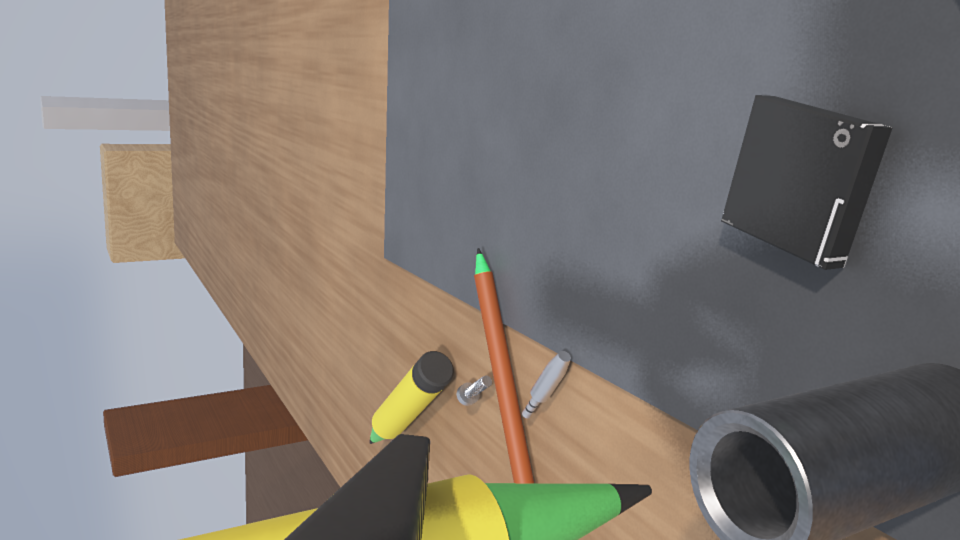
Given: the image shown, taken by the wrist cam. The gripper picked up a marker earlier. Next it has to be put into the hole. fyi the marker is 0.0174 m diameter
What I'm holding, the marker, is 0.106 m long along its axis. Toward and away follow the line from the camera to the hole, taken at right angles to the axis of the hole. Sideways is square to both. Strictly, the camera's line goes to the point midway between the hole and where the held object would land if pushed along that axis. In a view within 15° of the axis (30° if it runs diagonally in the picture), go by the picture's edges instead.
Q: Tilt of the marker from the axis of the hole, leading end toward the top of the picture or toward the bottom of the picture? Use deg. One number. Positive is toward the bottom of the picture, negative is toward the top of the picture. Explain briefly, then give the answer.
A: Leading end at (648, 489)
30 mm back along its center line: (490, 532)
If it were straight, that would be at (491, 535)
The difference has a component of 2.9 px toward the top of the picture
At about 7.31 px/mm, that's 2.9 / 7.31 = 0.4 mm
Its back end leans asin(0.4 / 30) = 1° that way, so its leading end points toward the bottom of the picture
Answer: 1
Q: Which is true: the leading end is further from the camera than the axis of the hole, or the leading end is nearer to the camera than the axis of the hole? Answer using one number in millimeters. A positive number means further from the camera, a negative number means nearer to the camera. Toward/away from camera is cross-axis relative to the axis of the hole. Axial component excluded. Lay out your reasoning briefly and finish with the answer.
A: Leading end at (648, 489), hole at (744, 486)
Gap along the axis ≈ 15.0 mm
Pushed straight in, it lands at (713, 470)
Its miss has a component of 22.9 px further from the camera
Scale that way ≈ 4.2 px/mm
Offset = 22.9 / 4.2 = 5.5 mm
Answer: 5.5
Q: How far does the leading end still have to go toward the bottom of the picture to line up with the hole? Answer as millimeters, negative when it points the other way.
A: 3.9
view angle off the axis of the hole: 45 degrees
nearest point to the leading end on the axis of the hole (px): (677, 507)
